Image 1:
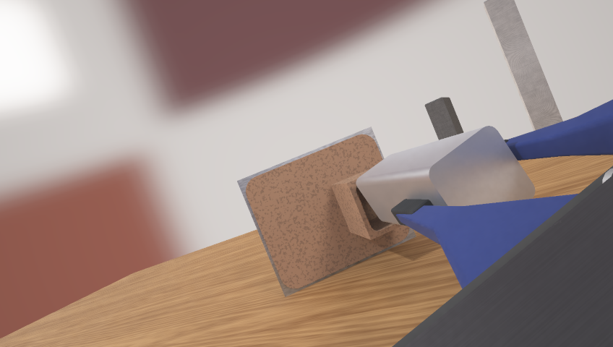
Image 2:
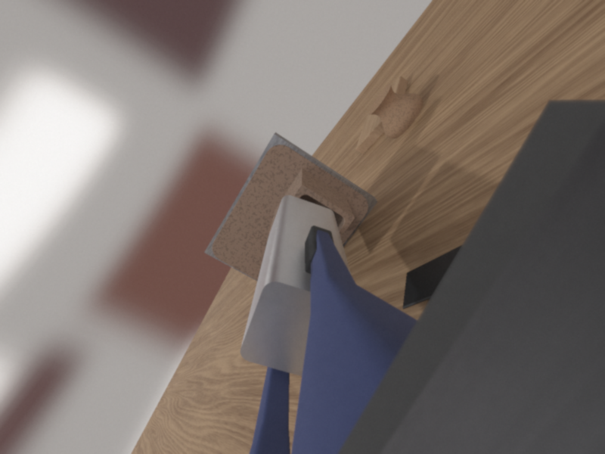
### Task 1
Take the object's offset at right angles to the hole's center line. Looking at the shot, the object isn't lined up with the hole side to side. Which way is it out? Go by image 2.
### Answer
Left
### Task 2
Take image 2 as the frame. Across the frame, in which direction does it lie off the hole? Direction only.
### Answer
left
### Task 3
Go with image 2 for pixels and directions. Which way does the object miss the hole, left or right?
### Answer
left
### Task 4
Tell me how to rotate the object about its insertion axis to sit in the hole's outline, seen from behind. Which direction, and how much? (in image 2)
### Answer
Clockwise, 13 degrees
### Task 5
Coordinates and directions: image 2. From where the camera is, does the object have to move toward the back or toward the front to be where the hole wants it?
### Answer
back
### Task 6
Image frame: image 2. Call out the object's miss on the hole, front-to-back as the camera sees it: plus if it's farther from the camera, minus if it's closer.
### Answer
-4.3 mm
